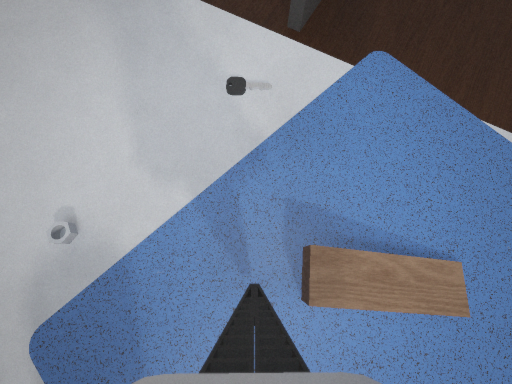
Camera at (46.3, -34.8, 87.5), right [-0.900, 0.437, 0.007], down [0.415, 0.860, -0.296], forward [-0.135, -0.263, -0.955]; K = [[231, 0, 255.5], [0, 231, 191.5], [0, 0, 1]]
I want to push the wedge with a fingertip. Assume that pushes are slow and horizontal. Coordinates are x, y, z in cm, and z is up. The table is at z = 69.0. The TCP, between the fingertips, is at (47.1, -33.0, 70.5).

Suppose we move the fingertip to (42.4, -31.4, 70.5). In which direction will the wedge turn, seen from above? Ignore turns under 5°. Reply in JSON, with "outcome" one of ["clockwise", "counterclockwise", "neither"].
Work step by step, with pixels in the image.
The push goes from (254, 294) to (327, 285).
In the image, it goes mostly right.
The center of mass is at (365, 279).
The push's line passes through the center of mass.
Pushing right, through the center of mass, slides it with almost no turn.
Answer: {"outcome": "neither"}
